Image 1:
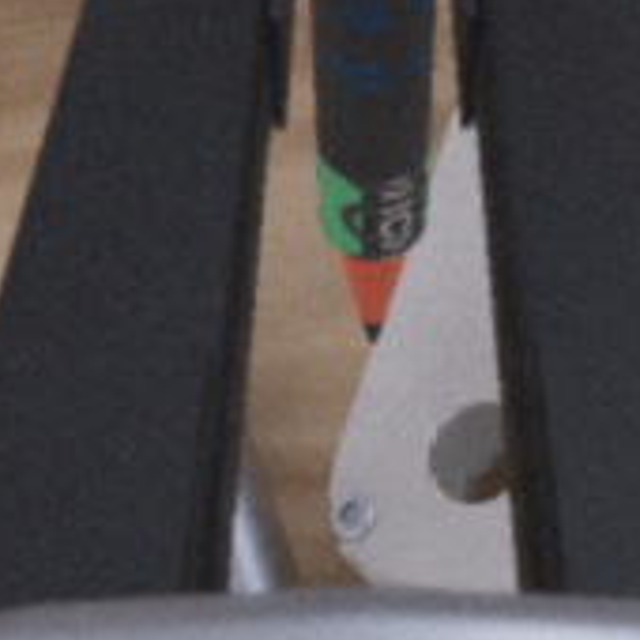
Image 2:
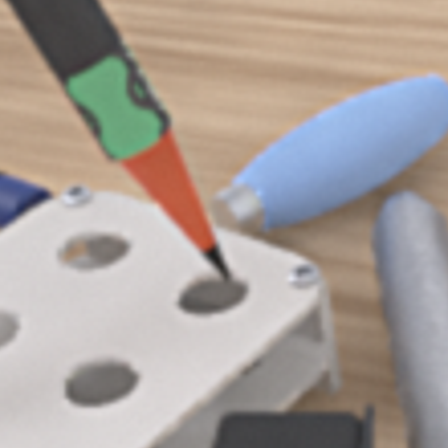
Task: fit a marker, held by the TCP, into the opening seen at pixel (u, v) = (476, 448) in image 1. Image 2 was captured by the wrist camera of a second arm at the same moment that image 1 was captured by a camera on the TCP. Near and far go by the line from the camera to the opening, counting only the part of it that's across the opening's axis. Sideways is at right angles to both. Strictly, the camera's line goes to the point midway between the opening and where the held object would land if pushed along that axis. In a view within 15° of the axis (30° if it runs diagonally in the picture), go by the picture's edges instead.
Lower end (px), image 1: (373, 339)
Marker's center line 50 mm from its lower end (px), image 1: (373, 94)
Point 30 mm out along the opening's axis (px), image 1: (384, 332)
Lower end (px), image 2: (228, 278)
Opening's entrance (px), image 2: (211, 291)
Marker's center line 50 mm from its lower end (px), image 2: (64, 18)
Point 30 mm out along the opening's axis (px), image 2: (181, 145)
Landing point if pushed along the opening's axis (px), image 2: (238, 331)
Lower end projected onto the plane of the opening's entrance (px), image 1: (406, 380)

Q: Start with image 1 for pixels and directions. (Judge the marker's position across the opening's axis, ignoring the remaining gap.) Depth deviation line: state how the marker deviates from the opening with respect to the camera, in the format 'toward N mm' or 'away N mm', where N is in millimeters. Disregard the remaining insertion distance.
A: away 14 mm

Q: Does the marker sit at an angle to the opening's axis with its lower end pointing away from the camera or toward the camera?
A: Away

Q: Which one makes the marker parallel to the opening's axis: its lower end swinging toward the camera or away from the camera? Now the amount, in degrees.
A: Toward, 13°

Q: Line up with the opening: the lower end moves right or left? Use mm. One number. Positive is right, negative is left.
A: 1

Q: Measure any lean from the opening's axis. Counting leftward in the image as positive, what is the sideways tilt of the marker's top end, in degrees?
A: -18°

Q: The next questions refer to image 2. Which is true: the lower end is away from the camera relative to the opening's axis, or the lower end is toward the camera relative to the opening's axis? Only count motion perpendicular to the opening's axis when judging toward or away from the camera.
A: Toward

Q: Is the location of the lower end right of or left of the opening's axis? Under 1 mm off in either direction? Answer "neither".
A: Right
